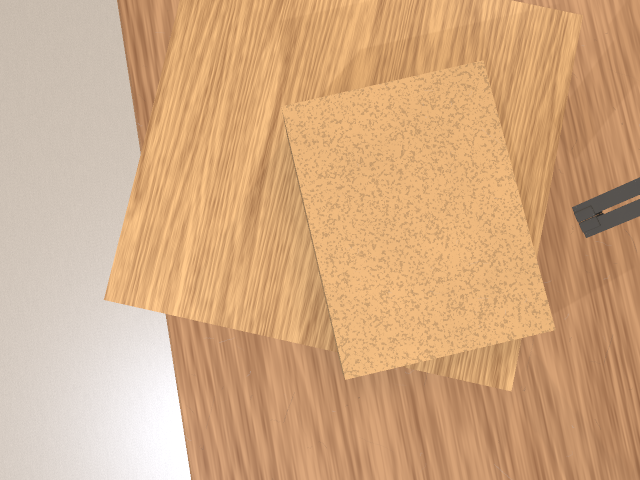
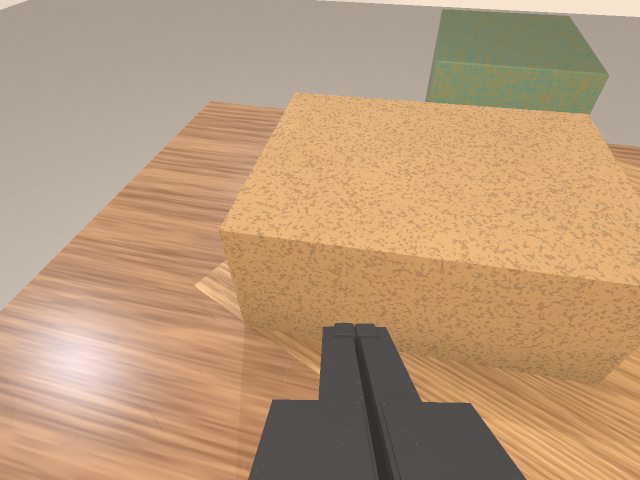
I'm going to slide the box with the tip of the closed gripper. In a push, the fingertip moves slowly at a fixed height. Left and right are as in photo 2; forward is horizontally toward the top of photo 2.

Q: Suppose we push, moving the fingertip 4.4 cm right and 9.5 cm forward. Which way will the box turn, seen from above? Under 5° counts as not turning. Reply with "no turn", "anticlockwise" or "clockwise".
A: no turn

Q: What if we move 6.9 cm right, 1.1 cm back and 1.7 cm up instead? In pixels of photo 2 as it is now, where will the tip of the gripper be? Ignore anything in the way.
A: (554, 347)

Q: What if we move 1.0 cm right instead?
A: (379, 346)

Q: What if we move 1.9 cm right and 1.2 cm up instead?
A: (406, 328)

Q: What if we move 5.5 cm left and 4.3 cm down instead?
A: (236, 392)

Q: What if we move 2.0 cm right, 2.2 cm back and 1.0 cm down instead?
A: (410, 409)

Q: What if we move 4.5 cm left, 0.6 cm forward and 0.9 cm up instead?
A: (241, 320)

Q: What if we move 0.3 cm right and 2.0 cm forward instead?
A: (357, 303)
